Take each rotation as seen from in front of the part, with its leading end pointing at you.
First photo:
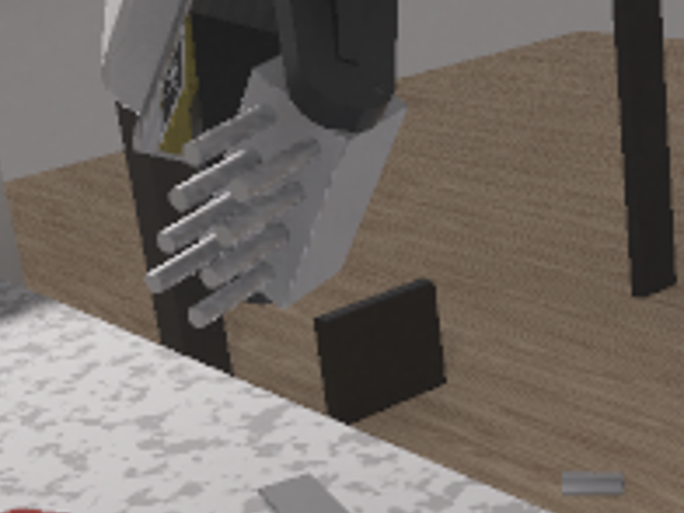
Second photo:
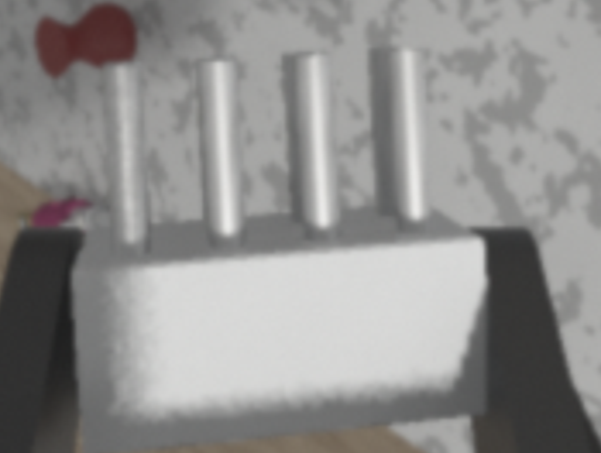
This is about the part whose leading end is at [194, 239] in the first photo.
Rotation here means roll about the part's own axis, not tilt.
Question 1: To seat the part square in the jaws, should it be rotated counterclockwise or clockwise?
Clockwise

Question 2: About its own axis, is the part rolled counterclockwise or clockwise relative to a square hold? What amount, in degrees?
7° counterclockwise
